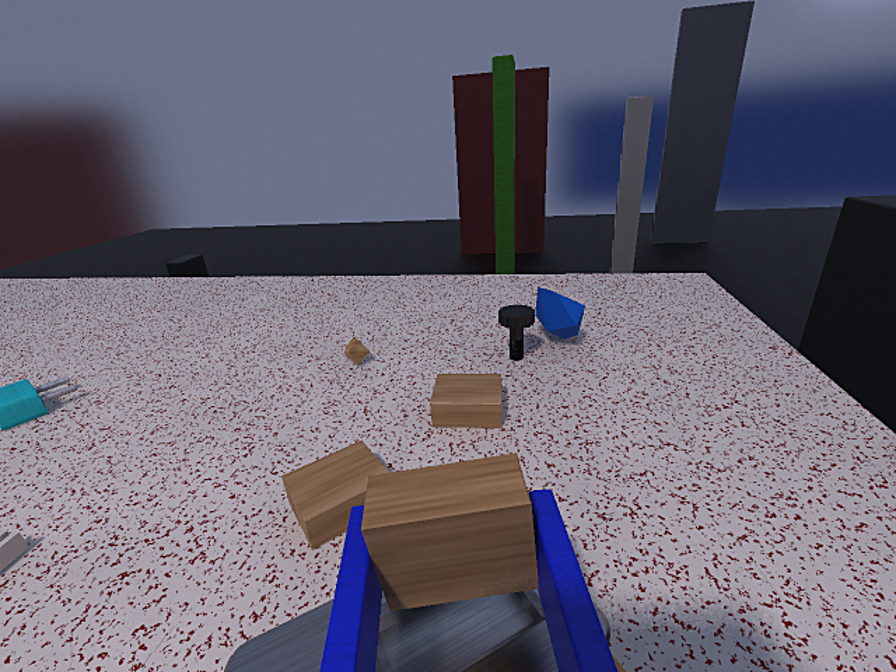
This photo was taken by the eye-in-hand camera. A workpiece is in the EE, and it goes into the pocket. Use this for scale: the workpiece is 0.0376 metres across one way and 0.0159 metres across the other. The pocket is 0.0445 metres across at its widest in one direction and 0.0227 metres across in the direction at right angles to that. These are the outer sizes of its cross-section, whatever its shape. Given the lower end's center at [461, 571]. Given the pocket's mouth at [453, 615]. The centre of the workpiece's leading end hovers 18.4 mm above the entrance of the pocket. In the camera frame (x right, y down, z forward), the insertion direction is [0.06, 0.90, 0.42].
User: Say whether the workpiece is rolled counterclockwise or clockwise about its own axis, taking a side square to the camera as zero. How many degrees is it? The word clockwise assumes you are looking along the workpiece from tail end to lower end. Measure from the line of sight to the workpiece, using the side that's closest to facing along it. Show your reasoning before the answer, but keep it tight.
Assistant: Across its lower end, its midline runs from [393, 581] to [530, 560]
Square to the camera, that would run from [393, 589] to [528, 553]
So it's rolled about 7° clockwise
Final answer: Clockwise, 7°
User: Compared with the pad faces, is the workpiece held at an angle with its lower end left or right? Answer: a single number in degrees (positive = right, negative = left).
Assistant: +5
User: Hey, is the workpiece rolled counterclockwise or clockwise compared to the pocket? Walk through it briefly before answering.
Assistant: Across its lower end, its midline runs from [393, 581] to [530, 560]
Matched to the pocket, that would run from [398, 609] to [518, 537]
So it's rolled about 24° clockwise
Final answer: Clockwise
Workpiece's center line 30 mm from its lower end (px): [444, 490]
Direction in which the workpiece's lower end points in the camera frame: [0.15, 0.88, 0.45]
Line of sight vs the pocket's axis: 32°
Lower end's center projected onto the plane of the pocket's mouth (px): [465, 614]
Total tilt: 6°
